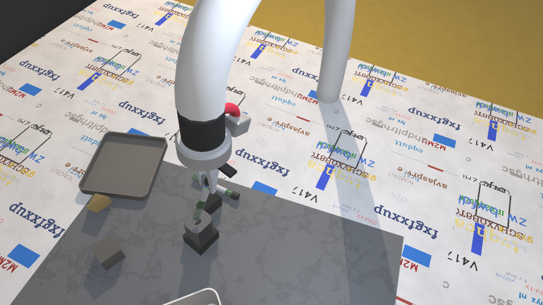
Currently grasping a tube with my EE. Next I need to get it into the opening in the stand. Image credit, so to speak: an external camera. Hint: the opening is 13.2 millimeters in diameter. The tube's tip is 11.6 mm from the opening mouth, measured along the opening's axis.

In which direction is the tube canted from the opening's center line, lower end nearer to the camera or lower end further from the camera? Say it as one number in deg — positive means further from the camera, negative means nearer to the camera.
-3.6

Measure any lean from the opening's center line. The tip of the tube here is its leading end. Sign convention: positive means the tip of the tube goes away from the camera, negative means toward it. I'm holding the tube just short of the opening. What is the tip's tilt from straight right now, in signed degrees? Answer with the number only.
-3.6

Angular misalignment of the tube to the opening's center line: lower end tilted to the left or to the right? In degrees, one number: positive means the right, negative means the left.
-19.4

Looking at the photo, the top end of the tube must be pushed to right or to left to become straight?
left
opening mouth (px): x=196, y=221
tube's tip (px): x=195, y=217
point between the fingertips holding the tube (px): x=207, y=188
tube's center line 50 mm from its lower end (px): x=202, y=199
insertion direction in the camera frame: [-0.05, 0.62, 0.78]
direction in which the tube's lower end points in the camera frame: [-0.35, 0.70, 0.63]
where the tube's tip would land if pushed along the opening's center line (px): x=196, y=221
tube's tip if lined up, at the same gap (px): x=196, y=217
